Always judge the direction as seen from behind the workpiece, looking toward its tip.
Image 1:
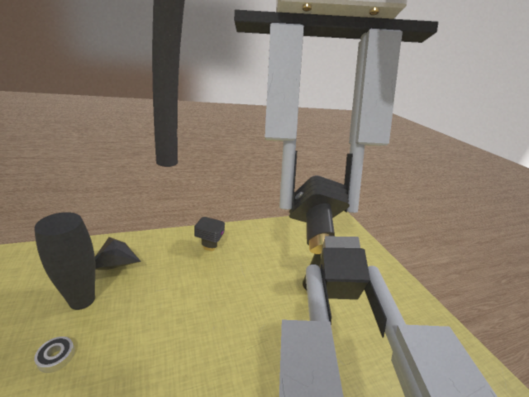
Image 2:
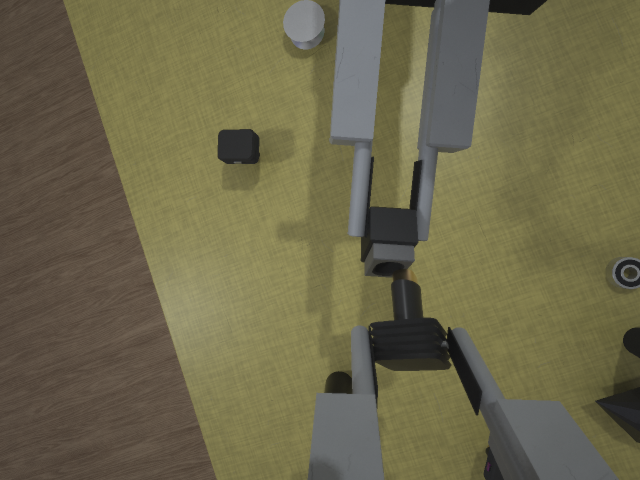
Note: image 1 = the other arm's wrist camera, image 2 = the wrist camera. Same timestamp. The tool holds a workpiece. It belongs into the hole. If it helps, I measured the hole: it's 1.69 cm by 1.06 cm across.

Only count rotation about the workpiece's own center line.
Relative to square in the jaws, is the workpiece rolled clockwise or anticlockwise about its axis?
Anticlockwise

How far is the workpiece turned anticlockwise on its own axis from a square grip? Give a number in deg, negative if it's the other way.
24
